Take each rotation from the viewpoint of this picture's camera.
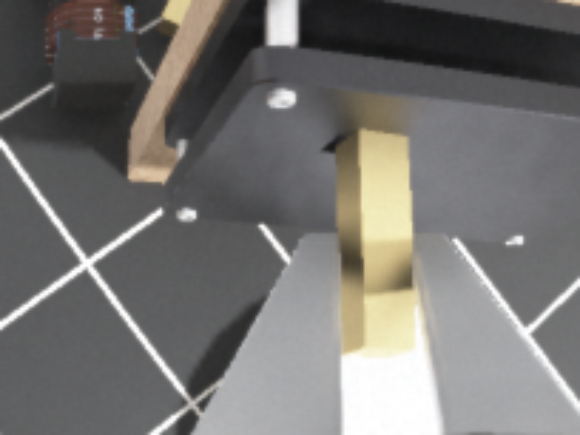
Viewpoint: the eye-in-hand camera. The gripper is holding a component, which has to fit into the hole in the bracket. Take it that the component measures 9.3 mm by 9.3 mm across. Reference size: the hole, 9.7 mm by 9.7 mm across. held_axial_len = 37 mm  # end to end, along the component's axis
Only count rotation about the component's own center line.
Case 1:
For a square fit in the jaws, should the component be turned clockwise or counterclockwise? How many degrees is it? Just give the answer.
counterclockwise, 24.9°
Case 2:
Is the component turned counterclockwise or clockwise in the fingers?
clockwise
